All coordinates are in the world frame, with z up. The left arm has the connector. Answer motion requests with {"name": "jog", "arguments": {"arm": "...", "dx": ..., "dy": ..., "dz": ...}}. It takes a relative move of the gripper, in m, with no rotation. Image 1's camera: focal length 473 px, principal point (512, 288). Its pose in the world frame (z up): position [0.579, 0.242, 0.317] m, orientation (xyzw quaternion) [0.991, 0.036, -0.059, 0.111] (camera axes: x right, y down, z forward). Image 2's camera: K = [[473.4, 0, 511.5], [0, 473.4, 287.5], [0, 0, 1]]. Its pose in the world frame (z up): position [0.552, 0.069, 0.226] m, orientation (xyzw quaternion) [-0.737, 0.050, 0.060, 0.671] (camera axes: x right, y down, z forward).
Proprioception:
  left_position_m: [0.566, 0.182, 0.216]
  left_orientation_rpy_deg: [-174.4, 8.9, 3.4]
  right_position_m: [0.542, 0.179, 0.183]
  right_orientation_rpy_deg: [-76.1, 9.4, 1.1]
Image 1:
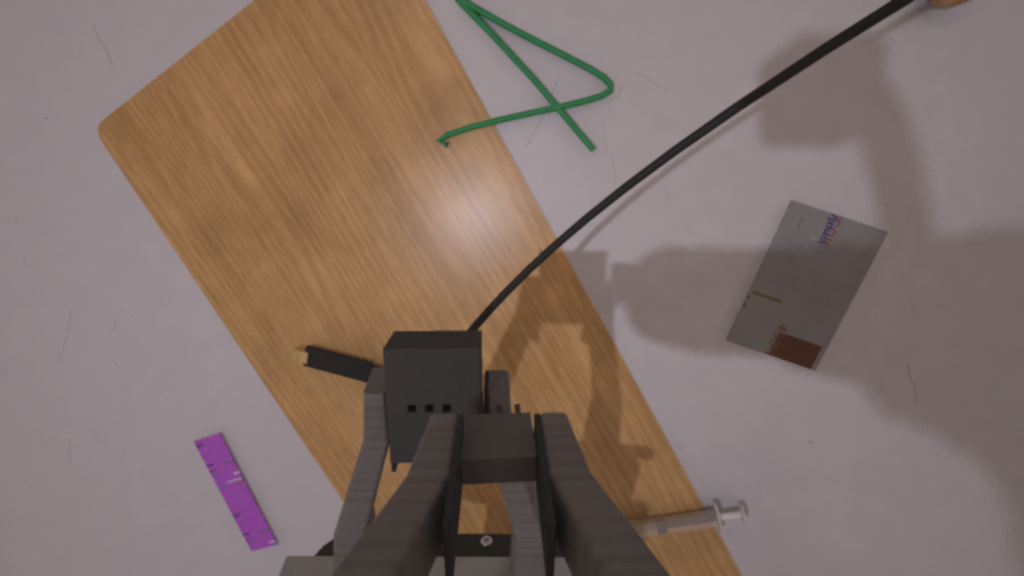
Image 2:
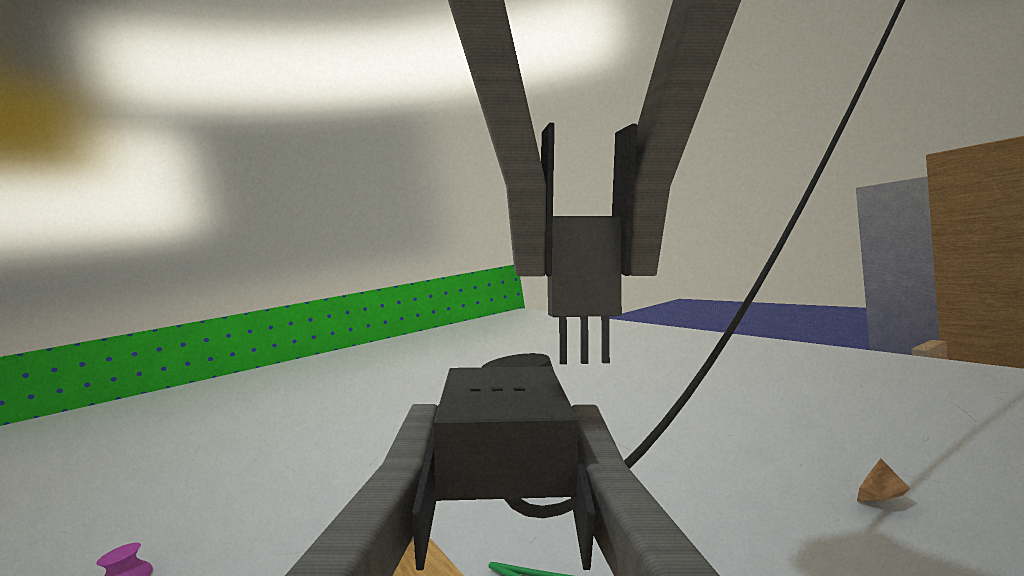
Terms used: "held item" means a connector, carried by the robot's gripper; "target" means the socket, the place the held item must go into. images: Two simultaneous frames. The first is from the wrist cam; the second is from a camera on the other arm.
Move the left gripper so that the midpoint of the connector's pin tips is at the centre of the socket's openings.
{"name": "jog", "arguments": {"arm": "left", "dx": -0.021, "dy": -0.004, "dz": -0.002}}
